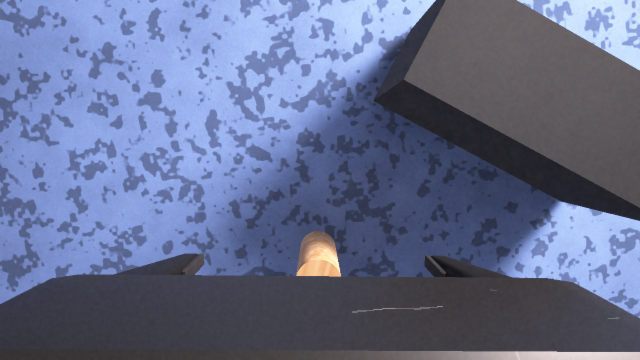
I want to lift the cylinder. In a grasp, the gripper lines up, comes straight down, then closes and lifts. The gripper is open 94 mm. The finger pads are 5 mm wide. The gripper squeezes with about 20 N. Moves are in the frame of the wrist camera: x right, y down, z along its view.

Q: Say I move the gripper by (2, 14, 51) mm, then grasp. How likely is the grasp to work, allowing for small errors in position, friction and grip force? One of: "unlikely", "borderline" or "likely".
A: likely

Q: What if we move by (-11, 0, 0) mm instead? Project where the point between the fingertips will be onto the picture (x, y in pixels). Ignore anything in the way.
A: (289, 259)

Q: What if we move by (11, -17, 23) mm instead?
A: (338, 215)
